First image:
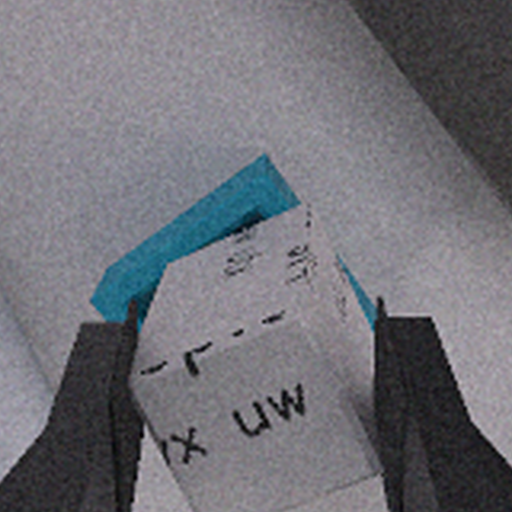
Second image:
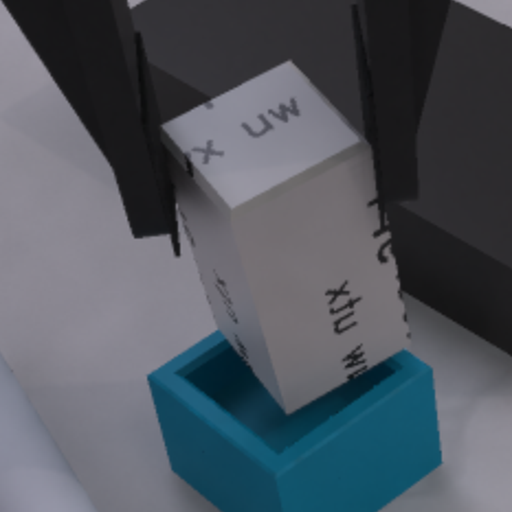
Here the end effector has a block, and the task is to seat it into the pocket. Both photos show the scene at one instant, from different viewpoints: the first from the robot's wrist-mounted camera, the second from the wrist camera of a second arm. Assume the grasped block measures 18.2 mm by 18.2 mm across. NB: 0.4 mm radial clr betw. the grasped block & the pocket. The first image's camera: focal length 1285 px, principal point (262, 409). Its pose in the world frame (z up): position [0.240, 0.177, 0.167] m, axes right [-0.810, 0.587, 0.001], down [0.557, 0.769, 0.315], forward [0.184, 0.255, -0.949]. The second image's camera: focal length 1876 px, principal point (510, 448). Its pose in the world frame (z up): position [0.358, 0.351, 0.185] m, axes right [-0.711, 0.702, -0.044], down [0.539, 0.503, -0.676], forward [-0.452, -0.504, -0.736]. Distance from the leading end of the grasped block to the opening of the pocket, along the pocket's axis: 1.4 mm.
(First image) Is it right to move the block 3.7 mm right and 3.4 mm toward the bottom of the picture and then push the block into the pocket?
Not yet. That move goes the wrong way. Tilt the block's back end 3.2° right and 5.8° toward the top of the picture, pivoting on its tip. Turn it 10.7° counterclockwise, as seen from its back end. Shift the block 3.7 mm left and 3.4 mm toward the bottom of the picture. Then push it straight in.

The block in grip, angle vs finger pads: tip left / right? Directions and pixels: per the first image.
Right

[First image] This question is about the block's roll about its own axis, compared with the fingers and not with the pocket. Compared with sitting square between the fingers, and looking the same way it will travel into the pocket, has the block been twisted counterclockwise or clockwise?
counterclockwise

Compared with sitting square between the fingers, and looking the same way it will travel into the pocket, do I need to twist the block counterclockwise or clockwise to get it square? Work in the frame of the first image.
clockwise
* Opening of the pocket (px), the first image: (241, 324)
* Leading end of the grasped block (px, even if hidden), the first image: (272, 299)
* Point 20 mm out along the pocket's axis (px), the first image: (238, 373)
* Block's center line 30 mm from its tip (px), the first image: (257, 403)
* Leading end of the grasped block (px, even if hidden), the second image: (314, 339)
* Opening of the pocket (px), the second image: (288, 369)
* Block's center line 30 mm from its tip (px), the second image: (270, 172)
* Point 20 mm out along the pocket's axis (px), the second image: (266, 251)
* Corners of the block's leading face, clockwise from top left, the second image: (226, 331), (336, 270), (403, 347), (291, 411)
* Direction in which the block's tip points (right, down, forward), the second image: [0.08, 0.59, 0.80]
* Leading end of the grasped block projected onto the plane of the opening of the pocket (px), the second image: (315, 347)
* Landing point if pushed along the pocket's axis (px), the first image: (272, 296)
